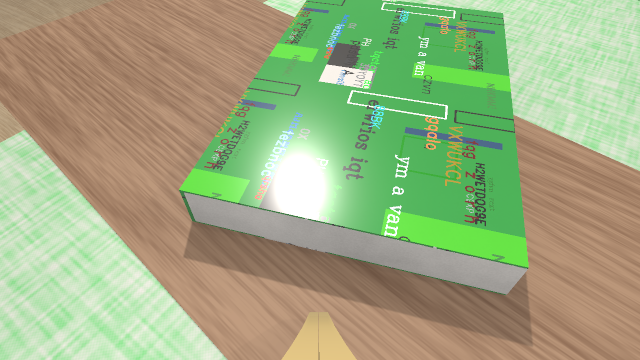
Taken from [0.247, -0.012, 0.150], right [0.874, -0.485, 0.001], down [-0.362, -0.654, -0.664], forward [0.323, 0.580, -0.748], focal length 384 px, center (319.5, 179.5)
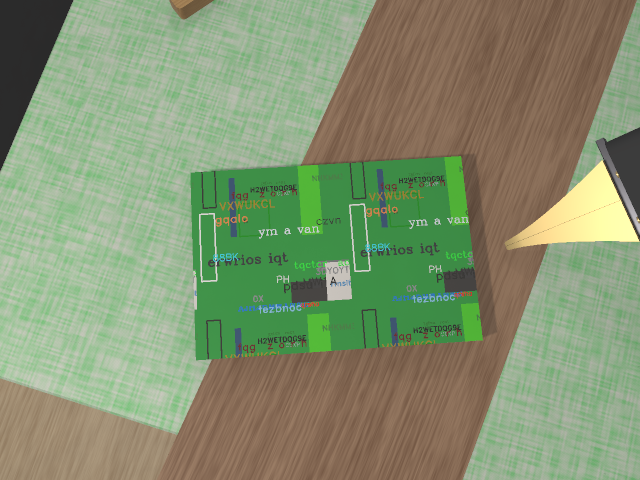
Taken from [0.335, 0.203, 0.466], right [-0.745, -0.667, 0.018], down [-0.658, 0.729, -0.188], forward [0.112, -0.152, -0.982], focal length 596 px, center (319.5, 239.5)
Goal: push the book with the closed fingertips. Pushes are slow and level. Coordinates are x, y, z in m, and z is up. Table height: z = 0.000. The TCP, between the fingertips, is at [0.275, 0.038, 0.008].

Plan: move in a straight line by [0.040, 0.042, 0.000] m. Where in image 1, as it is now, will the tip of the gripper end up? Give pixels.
[349, 199]

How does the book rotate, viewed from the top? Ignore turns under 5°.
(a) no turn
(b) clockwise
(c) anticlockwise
a

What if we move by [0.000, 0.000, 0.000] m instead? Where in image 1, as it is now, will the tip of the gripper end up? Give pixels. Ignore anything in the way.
[319, 316]

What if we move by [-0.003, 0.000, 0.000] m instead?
[311, 320]
